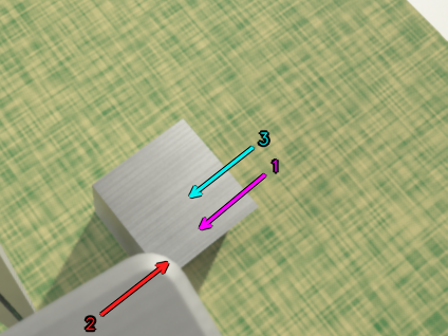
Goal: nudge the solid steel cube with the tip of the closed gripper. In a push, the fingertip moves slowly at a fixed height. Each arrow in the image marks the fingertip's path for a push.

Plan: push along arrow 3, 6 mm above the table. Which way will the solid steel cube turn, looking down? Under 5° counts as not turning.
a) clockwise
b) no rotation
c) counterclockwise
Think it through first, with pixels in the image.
The push goes from [252, 147] to [191, 195].
In the image, it goes mostly left.
The center of mass is at [167, 209]. Projected to the push's height, it's at [163, 217].
The push's line passes through the center of mass.
Pushing left, through the center of mass, slides it with almost no turn.
Answer: b
